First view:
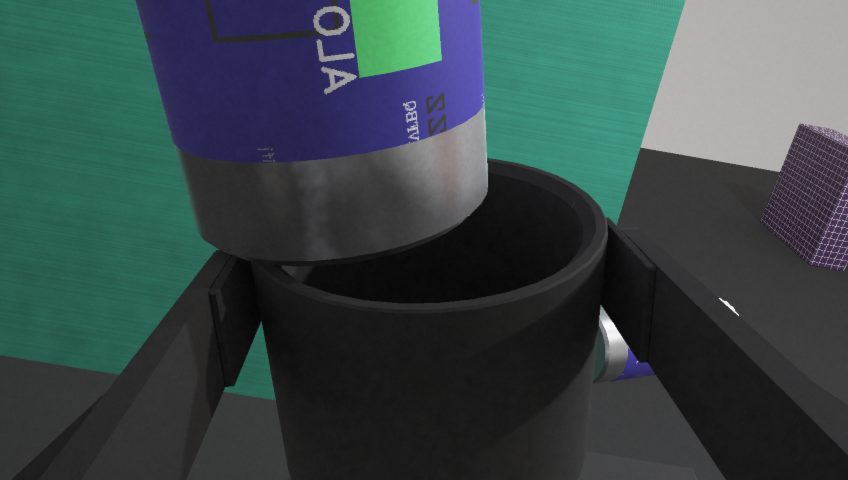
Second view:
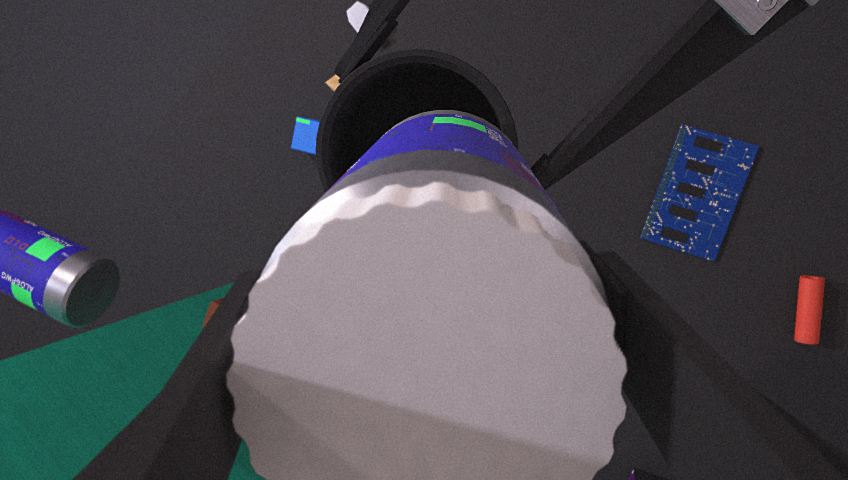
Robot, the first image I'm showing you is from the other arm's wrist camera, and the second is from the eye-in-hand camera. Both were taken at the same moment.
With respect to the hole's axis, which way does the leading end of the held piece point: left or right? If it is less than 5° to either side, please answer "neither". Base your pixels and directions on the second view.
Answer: neither

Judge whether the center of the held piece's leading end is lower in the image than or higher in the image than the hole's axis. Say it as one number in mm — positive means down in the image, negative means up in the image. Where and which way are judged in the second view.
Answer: 12.7

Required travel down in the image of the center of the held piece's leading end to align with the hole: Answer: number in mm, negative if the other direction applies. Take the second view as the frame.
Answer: -12.7

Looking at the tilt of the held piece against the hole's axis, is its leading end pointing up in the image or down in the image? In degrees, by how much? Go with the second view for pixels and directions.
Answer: Up, 3°

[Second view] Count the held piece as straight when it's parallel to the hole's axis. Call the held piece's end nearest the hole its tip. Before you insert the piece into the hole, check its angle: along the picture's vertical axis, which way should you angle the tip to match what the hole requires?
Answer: Down
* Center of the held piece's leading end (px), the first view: [344, 202]
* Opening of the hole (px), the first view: [426, 214]
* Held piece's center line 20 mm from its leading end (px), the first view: [329, 98]
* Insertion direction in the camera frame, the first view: [0.04, 0.89, 0.45]
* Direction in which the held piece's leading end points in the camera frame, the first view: [0.09, 0.90, 0.44]
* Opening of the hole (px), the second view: [415, 154]
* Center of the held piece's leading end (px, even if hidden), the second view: [444, 195]
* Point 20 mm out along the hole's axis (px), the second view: [410, 161]
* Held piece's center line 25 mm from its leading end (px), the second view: [442, 212]
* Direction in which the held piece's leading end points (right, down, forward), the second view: [0.05, -0.26, 0.96]
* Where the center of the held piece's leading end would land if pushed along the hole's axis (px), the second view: [444, 194]
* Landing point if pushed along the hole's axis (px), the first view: [345, 210]

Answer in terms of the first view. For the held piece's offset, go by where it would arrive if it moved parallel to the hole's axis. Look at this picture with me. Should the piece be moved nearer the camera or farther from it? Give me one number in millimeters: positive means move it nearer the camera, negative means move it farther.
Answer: +4.2 mm
